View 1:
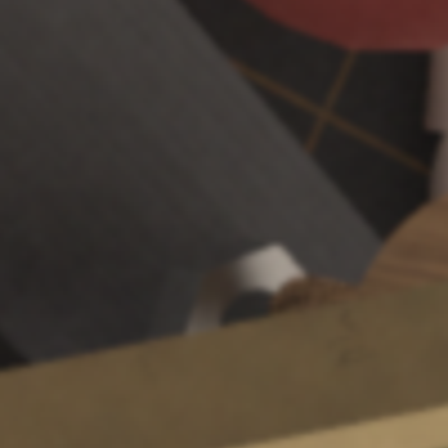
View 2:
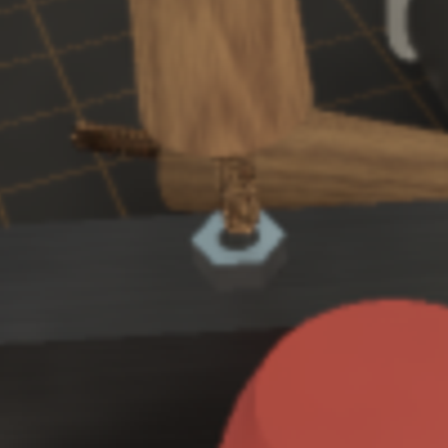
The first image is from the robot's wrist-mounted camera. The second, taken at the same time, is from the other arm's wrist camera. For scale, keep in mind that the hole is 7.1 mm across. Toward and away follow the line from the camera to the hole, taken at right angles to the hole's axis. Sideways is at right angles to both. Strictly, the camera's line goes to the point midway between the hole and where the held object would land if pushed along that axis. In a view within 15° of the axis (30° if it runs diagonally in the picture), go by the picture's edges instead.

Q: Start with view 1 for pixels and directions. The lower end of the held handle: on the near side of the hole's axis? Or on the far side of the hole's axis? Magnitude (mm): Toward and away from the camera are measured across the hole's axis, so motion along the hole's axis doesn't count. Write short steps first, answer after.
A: View 1: tip at (296, 309), hole at (254, 329)
View 2: tip at (241, 221), hole at (238, 237)
Let g be the gap along the axis, d the offset away from view 1's camera, and s the offset downward in view 1
s ≈ -2.4 mm
In view 1 it looks 2.8 mm out along the axis: 0.56 g + 0.83 d + 0.01 s = 2.8
In view 2 it looks 2.3 mm out along the axis: 0.77 g - 0.25 d + 0.59 s = 2.3
Solving: g = 4.9 mm, d = 0.1 mm
=> 0.1 mm to the far side

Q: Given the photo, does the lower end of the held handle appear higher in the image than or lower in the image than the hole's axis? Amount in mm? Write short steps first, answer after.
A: Tip at (296, 309), hole at (254, 329)
Gap along the axis ≈ 4.9 mm
Pushed straight in, it lands at (264, 301)
Its miss has a component of 29.0 px toward the top of the picture
Scale that way ≈ 12.11 px/mm
Offset = 29.0 / 12.11 = 2.4 mm
=> 2.4 mm higher
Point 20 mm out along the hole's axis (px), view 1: (393, 364)
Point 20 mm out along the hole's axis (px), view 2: (227, 135)
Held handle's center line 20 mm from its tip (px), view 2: (228, 119)
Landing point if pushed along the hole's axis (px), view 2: (244, 245)

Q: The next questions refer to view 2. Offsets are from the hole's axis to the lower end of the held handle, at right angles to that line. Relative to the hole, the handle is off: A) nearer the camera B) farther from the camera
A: A

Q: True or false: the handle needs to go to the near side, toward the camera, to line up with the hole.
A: False
